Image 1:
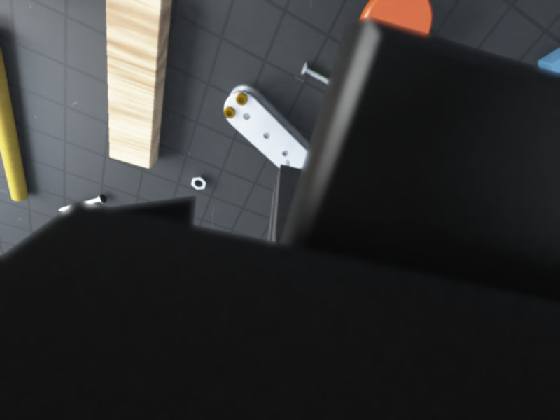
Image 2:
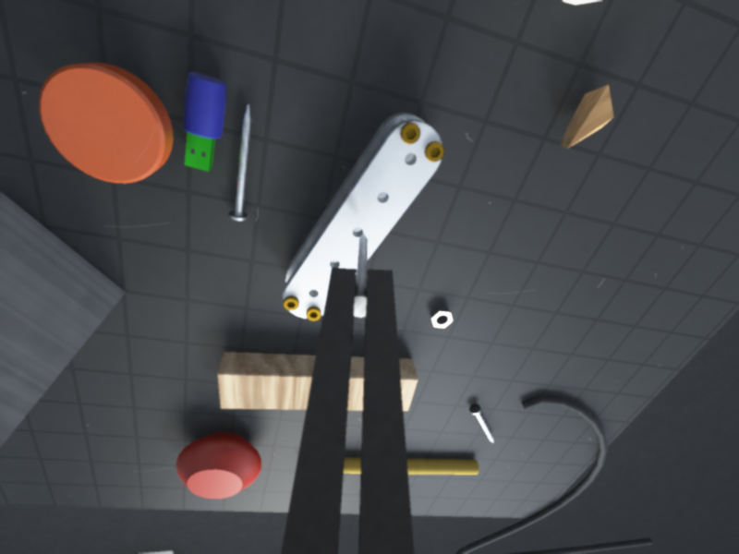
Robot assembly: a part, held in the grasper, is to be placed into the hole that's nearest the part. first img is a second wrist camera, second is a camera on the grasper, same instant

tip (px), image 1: x=287, y=159
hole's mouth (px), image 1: x=285, y=153
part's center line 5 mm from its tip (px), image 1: x=287, y=162
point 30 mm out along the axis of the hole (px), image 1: x=285, y=177
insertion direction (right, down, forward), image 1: [0.01, -0.60, 0.80]
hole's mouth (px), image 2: x=357, y=232
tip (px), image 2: x=363, y=233
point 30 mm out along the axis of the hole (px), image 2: x=365, y=274
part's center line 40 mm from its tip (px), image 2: x=360, y=301
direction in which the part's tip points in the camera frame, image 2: [0.01, -0.56, 0.83]
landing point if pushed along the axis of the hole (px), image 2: x=362, y=228
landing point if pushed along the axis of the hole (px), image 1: x=287, y=156
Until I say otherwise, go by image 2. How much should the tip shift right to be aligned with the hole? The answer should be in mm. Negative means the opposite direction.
-2
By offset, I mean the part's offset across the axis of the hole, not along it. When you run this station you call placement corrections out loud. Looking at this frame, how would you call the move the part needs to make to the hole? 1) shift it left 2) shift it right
1
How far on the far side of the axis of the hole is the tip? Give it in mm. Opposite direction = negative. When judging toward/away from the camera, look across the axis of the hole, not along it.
-1
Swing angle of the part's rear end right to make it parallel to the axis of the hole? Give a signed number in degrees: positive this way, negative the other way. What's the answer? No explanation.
7
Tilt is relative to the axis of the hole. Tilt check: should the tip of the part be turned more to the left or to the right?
left
